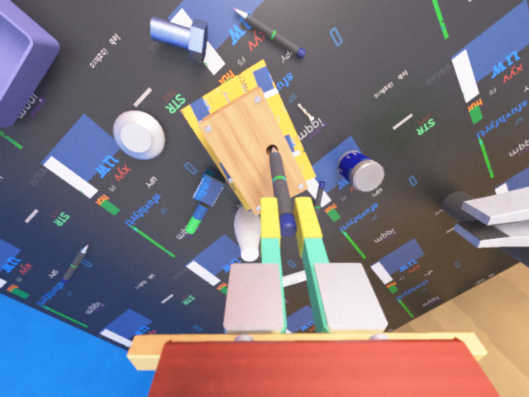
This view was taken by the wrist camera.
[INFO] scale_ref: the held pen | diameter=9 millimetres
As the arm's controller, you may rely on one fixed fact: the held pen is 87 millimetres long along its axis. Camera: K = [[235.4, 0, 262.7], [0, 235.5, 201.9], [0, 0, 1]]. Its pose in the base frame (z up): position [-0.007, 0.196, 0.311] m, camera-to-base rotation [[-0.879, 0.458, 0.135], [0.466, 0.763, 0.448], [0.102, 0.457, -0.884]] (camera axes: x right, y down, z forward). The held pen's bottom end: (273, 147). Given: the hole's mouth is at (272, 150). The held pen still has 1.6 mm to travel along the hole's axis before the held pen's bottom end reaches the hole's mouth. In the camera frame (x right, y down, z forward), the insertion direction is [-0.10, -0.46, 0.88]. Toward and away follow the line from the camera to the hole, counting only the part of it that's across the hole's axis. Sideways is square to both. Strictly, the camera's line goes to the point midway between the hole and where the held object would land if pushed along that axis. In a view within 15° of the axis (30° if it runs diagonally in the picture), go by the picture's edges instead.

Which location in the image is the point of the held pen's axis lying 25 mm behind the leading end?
(276, 164)
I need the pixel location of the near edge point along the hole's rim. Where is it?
(269, 145)
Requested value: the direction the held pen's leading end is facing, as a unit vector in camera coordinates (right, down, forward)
[-0.05, -0.64, 0.77]
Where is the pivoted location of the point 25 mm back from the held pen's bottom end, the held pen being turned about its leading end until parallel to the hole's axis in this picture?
(278, 157)
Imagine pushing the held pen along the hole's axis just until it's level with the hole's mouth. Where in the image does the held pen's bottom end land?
(273, 147)
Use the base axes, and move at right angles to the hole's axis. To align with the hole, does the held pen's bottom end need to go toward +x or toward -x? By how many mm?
2 mm +x
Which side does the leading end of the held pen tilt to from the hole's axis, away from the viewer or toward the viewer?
Toward
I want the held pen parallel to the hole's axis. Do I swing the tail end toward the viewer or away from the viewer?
Toward
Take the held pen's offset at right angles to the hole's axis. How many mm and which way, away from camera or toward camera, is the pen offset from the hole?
2 mm toward the camera.
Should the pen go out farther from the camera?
Yes
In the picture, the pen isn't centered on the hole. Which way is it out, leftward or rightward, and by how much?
Rightward, 2 mm
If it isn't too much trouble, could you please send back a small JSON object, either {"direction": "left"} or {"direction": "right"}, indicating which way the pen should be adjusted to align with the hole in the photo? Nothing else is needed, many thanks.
{"direction": "left"}
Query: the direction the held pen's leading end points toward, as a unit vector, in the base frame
[-0.15, -0.16, -0.98]
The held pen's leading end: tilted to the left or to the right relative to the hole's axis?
Right
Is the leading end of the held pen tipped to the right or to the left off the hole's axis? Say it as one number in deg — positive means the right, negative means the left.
9
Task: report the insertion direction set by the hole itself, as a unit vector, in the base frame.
[0.00, 0.00, -1.00]
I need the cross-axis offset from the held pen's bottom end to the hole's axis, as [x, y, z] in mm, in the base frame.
[2.0, 2.2, 0.0]
